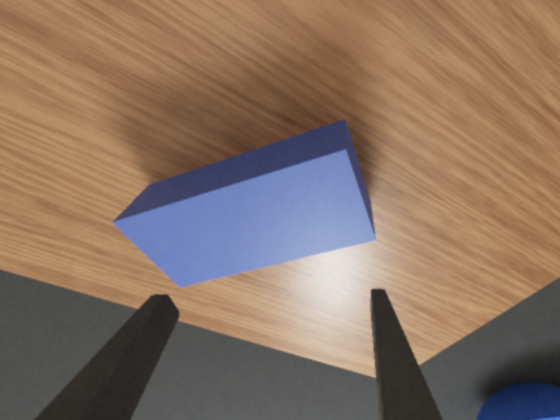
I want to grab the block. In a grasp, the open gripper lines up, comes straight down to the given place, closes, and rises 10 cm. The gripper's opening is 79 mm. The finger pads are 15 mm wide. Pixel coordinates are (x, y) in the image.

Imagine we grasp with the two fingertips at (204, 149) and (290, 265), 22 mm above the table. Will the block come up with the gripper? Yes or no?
Yes
